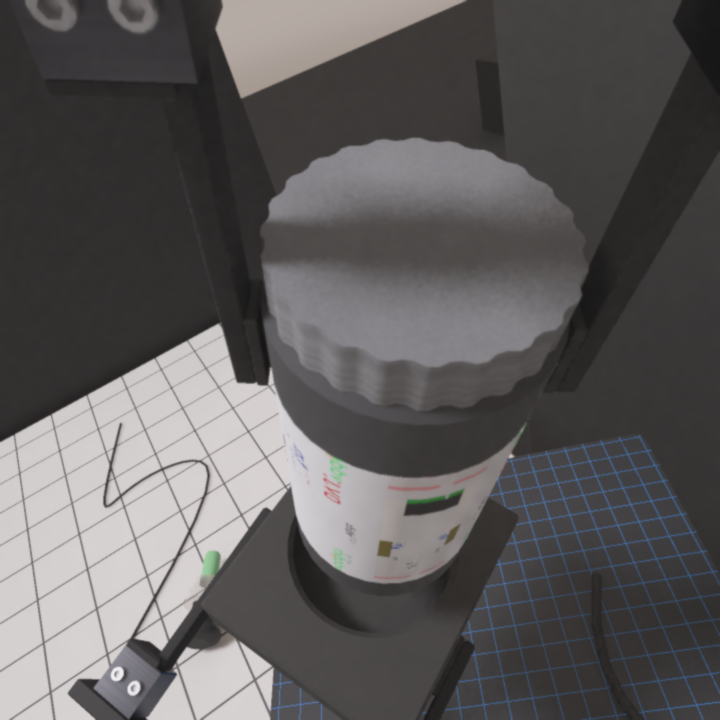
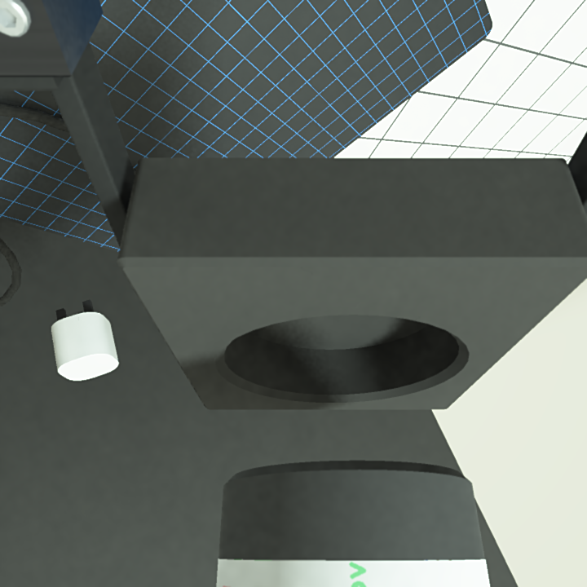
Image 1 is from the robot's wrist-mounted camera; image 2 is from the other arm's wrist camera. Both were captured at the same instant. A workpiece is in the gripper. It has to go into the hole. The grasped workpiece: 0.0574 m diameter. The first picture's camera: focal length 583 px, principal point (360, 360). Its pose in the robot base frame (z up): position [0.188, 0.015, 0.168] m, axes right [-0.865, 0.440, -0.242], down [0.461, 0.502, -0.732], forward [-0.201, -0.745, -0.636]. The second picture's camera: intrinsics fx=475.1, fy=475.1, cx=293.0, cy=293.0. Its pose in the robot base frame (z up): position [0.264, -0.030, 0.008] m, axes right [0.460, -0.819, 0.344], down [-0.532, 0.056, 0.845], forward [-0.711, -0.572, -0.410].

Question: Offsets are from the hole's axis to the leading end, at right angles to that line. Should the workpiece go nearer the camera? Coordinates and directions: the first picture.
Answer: Yes

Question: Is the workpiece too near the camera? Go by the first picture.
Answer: No

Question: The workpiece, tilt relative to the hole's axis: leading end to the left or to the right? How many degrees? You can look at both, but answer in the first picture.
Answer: 0°
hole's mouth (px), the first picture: (373, 544)
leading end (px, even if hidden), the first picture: (382, 509)
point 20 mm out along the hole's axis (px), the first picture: (375, 525)
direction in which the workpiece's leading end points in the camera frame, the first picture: [-0.03, 0.58, 0.81]
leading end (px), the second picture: (344, 479)
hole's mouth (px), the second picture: (339, 368)
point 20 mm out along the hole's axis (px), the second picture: (343, 448)
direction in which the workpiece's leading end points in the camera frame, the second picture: [0.00, -0.88, 0.48]
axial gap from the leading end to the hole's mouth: 26 mm
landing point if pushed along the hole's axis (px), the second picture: (339, 373)
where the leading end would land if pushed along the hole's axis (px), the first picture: (378, 535)

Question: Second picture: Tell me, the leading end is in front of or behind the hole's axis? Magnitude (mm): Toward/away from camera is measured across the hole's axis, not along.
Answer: behind, 4 mm

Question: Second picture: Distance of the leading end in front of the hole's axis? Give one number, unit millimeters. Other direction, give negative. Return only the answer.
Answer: -4

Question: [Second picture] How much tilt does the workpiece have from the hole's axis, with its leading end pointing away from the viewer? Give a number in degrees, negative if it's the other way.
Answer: 0
